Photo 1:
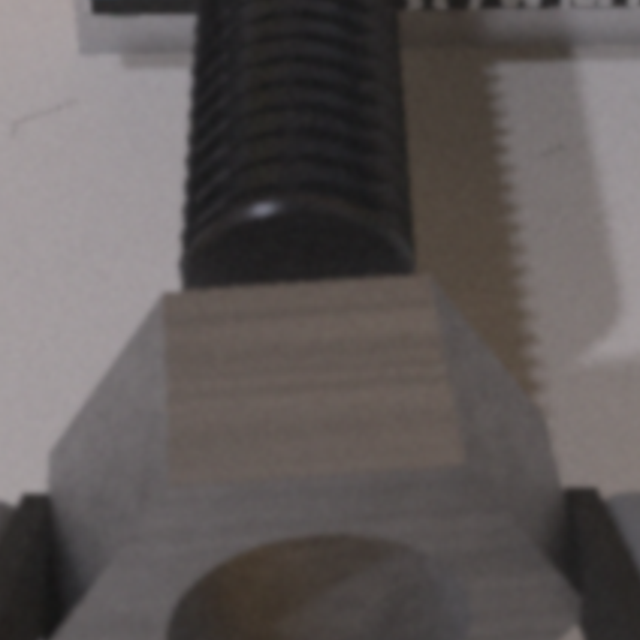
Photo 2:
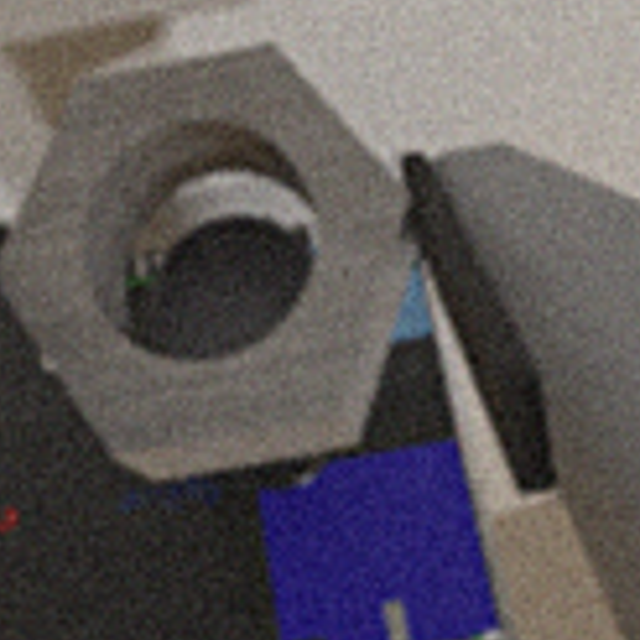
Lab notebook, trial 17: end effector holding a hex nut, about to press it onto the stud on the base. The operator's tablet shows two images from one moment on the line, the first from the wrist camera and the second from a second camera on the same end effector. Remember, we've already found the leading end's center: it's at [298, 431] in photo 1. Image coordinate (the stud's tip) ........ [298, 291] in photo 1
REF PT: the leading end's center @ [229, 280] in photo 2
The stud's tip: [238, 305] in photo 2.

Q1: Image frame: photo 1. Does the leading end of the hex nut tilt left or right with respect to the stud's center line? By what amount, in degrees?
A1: left, 4°
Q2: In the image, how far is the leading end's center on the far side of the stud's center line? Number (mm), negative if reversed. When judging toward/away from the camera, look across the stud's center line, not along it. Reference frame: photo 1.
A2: -0.9
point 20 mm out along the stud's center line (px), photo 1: [300, 548]
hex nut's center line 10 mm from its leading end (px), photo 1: [313, 573]
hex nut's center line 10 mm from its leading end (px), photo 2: [207, 248]
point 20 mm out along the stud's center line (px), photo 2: [218, 242]
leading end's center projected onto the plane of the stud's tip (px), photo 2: [241, 316]
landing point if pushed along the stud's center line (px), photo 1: [297, 281]
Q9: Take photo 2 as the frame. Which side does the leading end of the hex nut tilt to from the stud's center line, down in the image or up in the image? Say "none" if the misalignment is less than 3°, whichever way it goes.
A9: none
